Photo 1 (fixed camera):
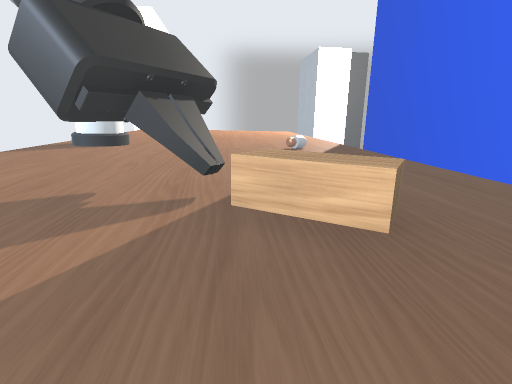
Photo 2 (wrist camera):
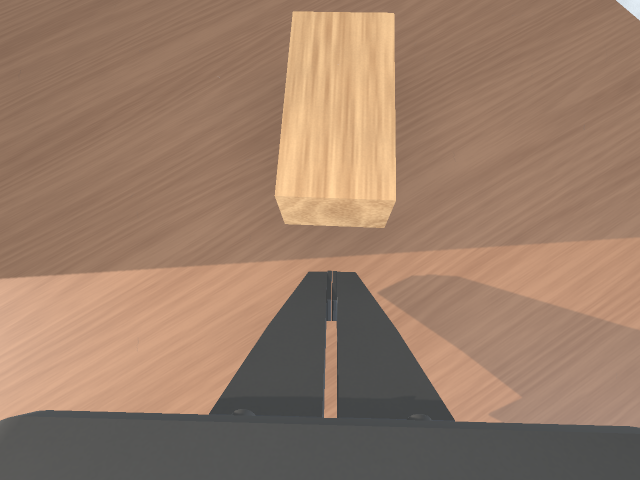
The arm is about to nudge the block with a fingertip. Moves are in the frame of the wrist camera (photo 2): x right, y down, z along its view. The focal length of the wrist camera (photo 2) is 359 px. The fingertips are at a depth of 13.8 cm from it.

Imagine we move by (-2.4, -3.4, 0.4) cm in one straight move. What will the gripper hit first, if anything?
The block
